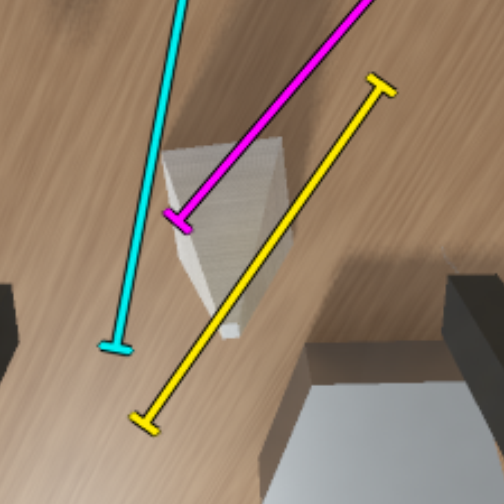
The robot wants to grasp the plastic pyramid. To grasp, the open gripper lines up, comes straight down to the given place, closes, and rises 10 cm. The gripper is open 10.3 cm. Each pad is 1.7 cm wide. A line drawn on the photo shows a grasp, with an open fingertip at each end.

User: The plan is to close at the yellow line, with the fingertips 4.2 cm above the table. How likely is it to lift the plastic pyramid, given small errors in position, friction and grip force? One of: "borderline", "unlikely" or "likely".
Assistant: likely
